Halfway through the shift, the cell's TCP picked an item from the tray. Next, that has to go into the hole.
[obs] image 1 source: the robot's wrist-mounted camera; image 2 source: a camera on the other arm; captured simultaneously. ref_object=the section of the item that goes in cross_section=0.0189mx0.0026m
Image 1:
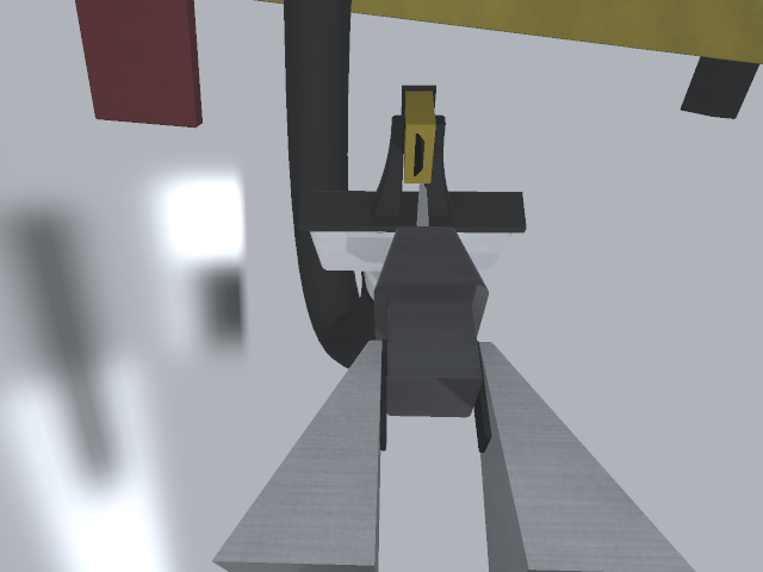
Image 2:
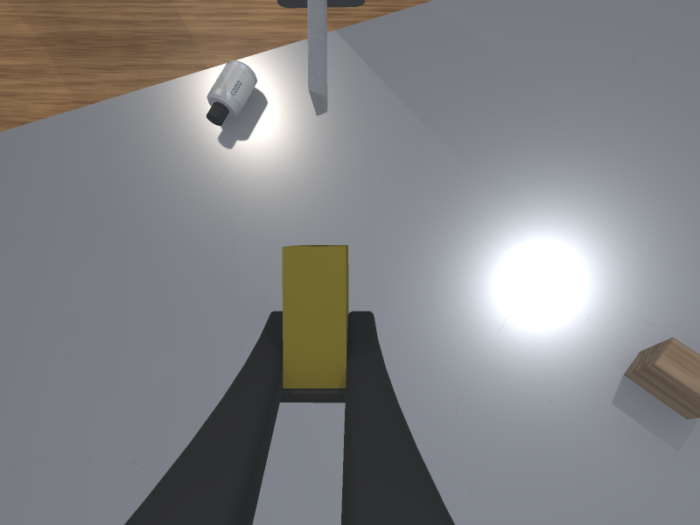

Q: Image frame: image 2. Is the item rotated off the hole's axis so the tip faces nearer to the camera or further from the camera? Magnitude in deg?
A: 0 degrees

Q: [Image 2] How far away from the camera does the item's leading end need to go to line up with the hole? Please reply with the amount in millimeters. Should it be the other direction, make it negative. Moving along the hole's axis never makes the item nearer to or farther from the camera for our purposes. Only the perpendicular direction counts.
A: -0.5

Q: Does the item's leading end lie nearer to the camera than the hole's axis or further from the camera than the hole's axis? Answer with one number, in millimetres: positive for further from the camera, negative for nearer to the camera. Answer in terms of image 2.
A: 0.5
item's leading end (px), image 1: [421, 201]
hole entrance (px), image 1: [419, 155]
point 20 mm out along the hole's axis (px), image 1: [420, 188]
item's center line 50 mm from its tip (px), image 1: [427, 318]
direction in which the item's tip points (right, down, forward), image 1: [0.03, -0.77, 0.64]
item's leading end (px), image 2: [319, 104]
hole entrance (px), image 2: [319, 245]
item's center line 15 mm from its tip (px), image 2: [318, 26]
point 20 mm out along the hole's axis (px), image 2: [319, 143]
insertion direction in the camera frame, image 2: [0.00, 1.00, 0.04]
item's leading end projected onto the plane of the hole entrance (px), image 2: [320, 245]
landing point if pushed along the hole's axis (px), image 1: [419, 154]
